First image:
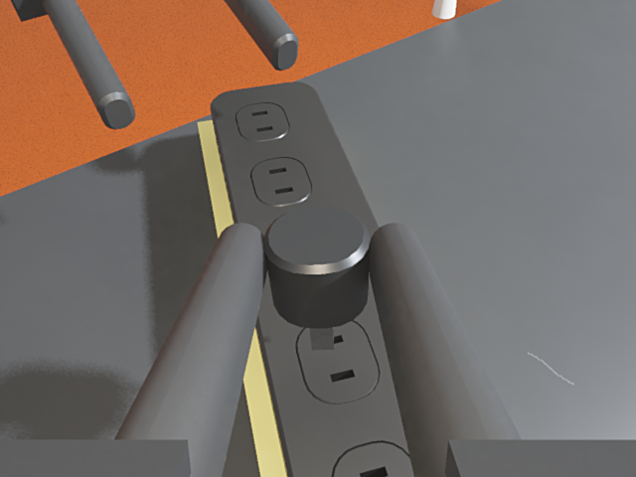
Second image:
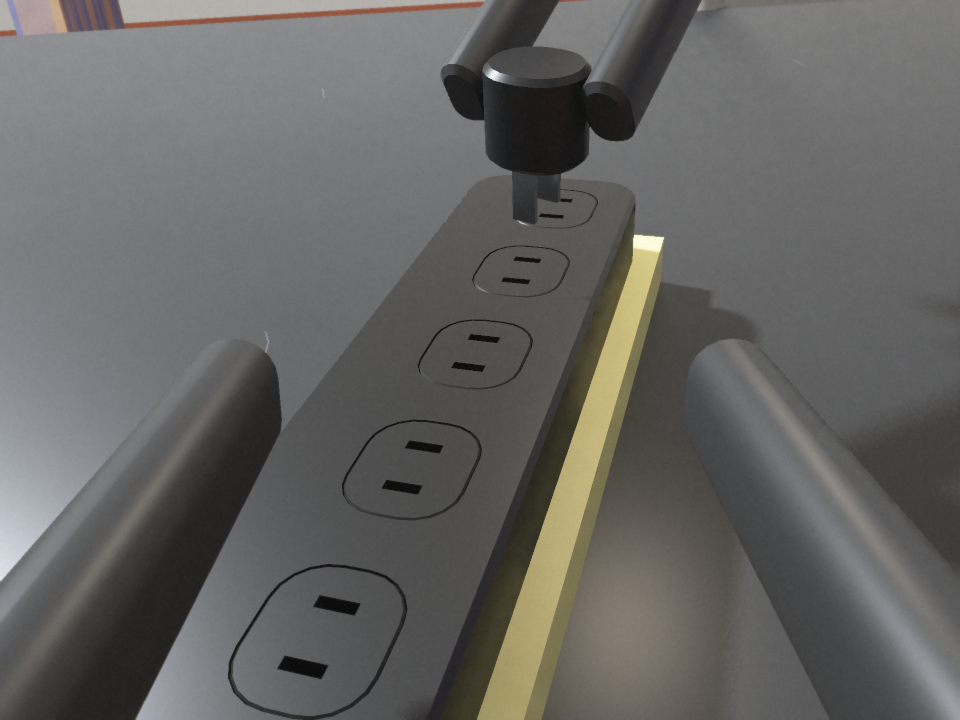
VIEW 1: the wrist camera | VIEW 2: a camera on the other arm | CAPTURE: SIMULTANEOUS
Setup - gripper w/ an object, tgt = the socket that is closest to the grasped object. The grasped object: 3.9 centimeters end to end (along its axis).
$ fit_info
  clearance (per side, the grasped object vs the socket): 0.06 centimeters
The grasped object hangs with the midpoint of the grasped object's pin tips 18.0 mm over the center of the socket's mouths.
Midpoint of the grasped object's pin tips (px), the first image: (322, 329)
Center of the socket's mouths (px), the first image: (336, 357)
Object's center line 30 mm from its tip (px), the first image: (317, 259)
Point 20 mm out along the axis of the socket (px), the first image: (338, 324)
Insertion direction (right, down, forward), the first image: [0.00, 0.66, 0.75]
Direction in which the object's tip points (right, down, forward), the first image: [0.05, 0.71, 0.70]
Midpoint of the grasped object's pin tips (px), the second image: (537, 210)
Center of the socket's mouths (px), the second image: (521, 270)
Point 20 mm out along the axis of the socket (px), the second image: (520, 201)
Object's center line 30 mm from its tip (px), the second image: (536, 98)
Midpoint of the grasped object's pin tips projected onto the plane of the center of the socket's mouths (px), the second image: (537, 272)
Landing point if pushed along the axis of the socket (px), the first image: (322, 359)

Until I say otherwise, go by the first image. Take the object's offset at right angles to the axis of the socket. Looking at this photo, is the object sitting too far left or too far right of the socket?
It's sitting too far left.

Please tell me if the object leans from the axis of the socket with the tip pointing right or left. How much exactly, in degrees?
Right, 3°

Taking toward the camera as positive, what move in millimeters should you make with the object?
-0.8 mm

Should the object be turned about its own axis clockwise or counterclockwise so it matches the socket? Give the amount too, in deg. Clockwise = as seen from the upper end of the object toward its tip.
Counterclockwise, 15°

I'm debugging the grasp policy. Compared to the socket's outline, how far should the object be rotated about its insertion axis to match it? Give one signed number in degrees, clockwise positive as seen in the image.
-15°

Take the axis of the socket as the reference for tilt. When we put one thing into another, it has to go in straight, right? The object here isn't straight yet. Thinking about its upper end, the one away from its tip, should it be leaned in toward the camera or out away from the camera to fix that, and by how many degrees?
In toward the camera, 4 degrees.

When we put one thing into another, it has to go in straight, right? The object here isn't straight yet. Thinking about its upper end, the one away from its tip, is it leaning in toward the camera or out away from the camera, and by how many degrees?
Out away from the camera, 4 degrees.

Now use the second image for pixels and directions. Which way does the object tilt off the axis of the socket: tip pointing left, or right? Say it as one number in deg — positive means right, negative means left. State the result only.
0
